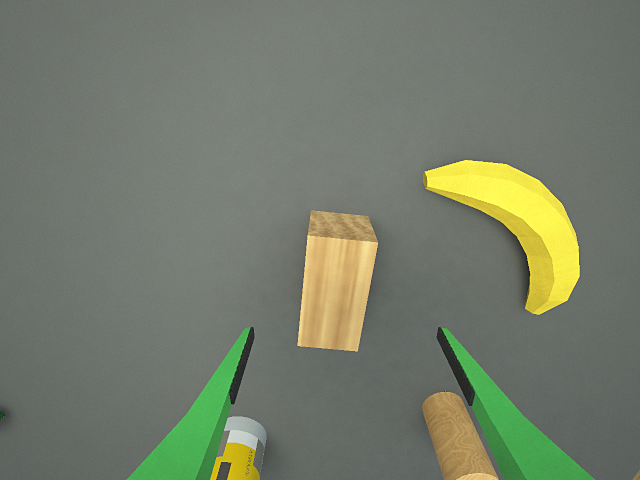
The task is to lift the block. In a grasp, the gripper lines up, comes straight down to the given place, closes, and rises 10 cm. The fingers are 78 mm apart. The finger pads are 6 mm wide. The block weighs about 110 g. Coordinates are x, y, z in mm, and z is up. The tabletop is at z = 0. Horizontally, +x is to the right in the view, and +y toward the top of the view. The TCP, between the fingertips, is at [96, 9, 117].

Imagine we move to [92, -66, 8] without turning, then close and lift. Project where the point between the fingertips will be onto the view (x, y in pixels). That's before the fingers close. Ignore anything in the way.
[330, 318]

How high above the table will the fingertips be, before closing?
8 mm

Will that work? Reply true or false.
false

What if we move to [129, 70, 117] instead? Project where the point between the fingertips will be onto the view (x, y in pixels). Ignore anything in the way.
[444, 193]

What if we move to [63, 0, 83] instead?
[279, 303]

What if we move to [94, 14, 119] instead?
[340, 324]

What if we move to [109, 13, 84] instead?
[366, 284]
